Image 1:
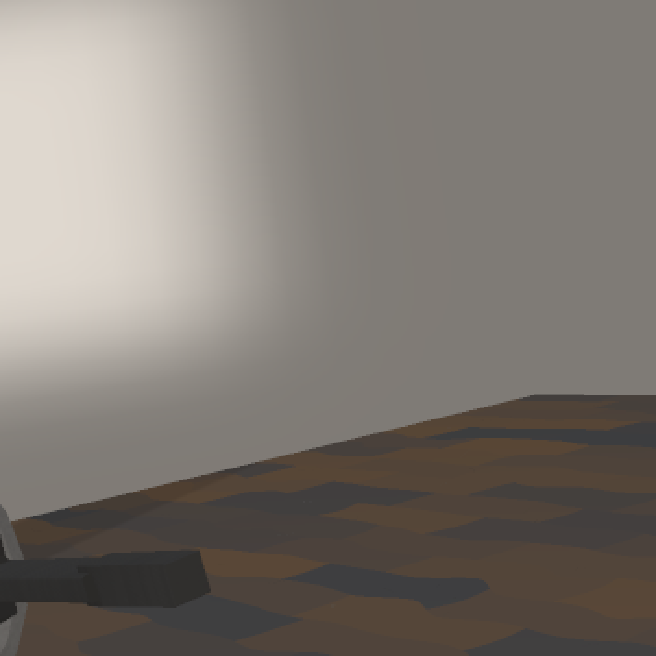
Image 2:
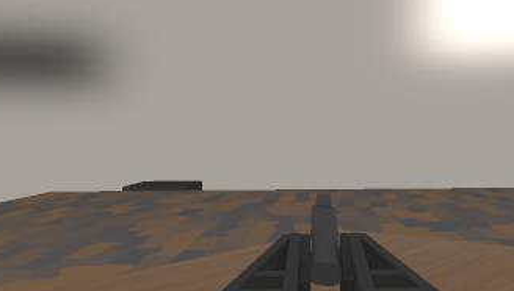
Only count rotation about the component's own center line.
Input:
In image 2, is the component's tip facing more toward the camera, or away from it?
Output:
Away
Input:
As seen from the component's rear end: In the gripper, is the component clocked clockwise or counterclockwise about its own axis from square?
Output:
Clockwise
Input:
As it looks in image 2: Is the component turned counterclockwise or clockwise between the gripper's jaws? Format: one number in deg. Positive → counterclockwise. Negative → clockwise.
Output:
-6
